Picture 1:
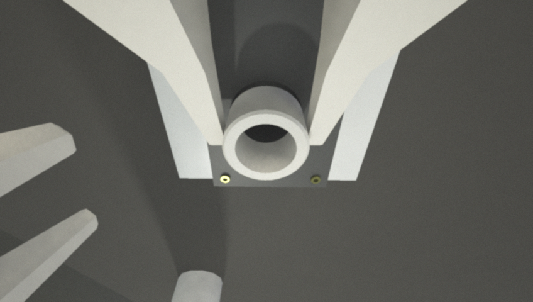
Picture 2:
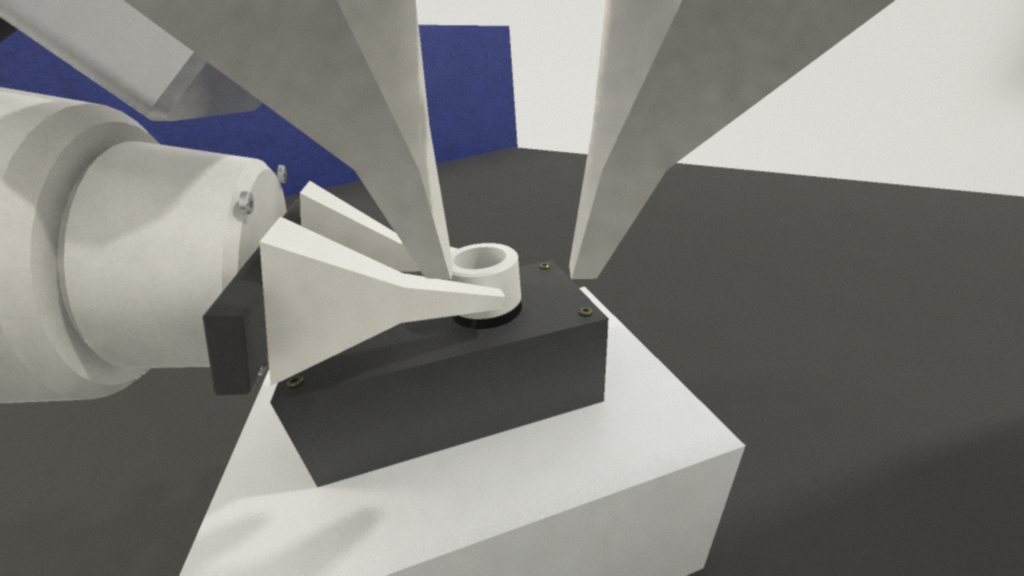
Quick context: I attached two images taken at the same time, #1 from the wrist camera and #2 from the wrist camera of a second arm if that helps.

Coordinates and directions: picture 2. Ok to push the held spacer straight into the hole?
Yes. It's lined up and straight, so slide it straight in.
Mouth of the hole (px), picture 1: [266, 115]
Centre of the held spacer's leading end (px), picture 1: [265, 121]
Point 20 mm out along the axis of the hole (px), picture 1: [265, 150]
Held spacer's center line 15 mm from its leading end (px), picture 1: [265, 148]
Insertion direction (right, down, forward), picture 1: [0.00, -0.61, 0.79]
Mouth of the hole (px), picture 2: [486, 308]
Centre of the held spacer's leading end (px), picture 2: [485, 298]
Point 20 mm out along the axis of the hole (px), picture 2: [479, 257]
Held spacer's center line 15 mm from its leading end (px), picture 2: [480, 259]
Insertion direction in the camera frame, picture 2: [0.08, 0.87, 0.49]
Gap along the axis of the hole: 4.1 mm
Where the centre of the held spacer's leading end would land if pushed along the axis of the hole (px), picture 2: [486, 308]
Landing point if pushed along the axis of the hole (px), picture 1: [265, 115]
